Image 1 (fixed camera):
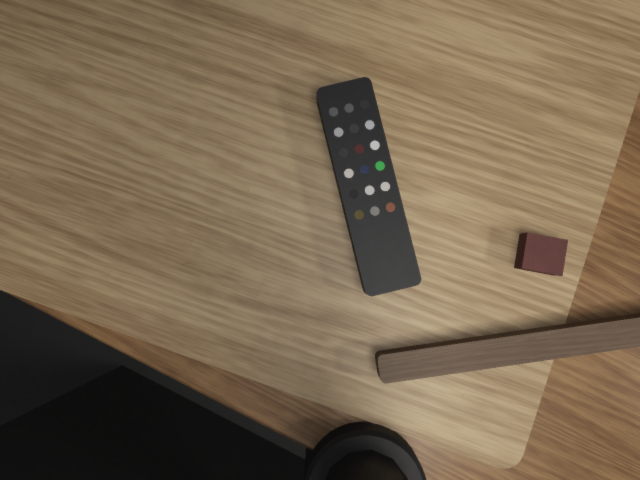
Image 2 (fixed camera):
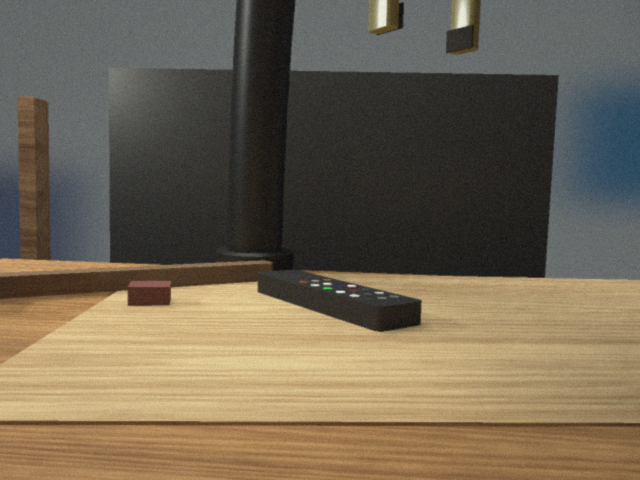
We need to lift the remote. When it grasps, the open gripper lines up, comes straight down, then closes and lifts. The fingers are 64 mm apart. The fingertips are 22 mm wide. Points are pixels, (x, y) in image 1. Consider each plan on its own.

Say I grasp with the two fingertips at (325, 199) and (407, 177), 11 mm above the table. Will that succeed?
Yes

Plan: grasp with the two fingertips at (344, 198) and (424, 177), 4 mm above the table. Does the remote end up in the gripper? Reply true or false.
false

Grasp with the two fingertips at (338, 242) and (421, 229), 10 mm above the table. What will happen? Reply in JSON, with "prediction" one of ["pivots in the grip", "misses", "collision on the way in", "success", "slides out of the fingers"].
{"prediction": "success"}

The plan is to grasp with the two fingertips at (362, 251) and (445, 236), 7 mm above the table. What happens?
A finger hits the remote on the way in.

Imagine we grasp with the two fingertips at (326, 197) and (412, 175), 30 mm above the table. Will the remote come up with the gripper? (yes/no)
no

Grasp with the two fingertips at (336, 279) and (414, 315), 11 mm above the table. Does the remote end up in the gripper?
No

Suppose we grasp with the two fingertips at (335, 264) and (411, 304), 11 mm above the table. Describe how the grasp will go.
It slips out as the fingers close.

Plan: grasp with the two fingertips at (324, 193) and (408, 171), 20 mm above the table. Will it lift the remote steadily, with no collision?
No

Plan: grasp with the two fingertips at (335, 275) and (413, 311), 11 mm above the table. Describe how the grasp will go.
It slips out as the fingers close.

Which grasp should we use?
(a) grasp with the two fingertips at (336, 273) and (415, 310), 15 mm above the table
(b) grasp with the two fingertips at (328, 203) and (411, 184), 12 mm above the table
(b)
